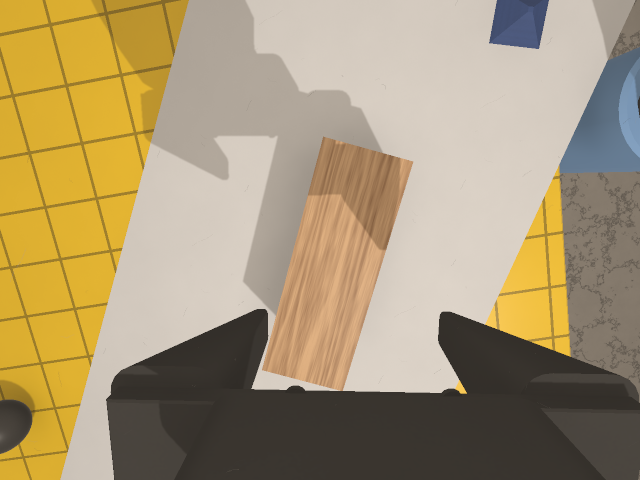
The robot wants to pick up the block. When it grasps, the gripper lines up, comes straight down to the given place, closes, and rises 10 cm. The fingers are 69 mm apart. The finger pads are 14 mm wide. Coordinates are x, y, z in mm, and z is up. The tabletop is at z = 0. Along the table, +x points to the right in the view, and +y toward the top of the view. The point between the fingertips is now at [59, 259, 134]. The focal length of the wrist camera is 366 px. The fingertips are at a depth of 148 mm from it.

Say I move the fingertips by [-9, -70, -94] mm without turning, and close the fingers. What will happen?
It slips out as the fingers close.
